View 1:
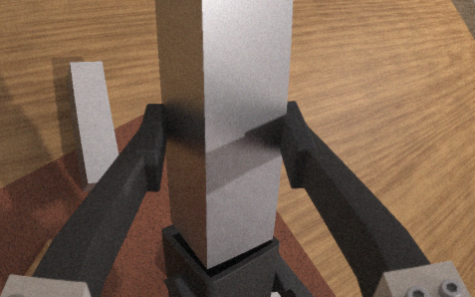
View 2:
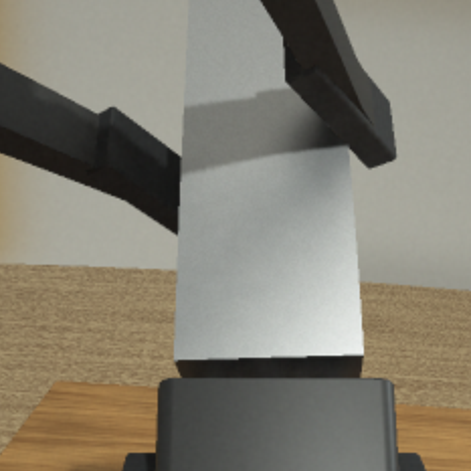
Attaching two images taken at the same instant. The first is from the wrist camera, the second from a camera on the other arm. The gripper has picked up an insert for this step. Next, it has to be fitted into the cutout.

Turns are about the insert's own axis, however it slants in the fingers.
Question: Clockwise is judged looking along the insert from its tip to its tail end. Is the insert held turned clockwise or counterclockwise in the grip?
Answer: clockwise

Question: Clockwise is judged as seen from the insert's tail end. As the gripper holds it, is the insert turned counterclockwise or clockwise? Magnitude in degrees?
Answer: 29.7° counterclockwise

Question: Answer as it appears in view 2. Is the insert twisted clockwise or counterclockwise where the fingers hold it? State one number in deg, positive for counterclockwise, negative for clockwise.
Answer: -29.7

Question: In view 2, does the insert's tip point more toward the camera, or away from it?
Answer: toward

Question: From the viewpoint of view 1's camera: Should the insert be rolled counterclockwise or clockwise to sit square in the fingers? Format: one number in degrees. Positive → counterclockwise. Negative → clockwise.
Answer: -29.7
